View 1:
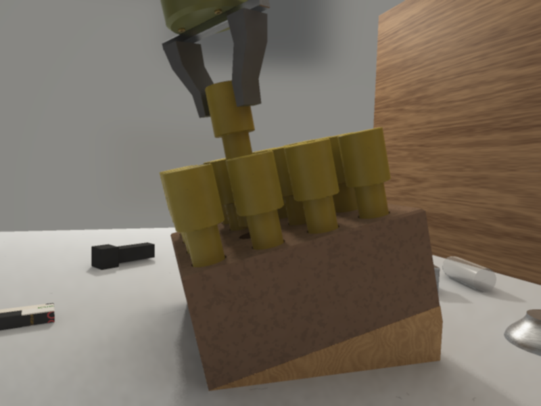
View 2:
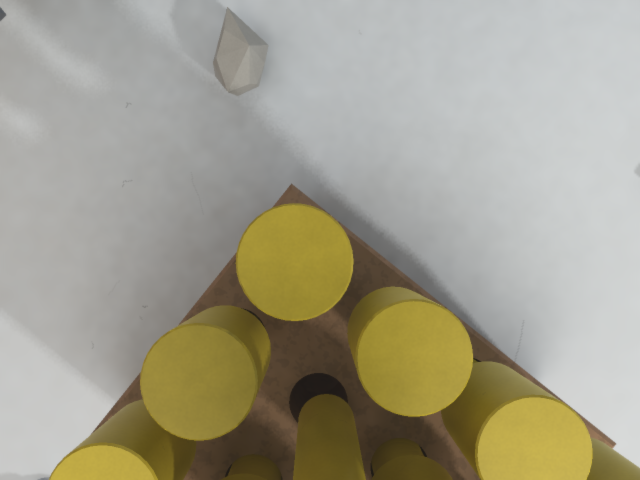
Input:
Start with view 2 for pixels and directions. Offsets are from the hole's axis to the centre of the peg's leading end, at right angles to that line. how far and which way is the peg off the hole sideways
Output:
2.6 mm right
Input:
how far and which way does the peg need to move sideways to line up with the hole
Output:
2.6 mm left
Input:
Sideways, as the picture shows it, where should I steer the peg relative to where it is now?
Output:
Further left
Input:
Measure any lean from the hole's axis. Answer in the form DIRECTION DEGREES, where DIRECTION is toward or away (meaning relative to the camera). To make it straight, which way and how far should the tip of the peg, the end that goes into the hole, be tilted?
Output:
away 3
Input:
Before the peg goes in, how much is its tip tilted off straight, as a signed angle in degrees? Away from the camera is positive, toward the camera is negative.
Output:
-3°
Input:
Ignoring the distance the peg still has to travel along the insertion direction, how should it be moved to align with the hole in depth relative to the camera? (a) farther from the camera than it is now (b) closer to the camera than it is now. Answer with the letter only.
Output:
b
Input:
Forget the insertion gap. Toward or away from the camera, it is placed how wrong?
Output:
Too far away from the camera
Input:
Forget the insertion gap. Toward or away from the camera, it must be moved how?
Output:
Toward the camera
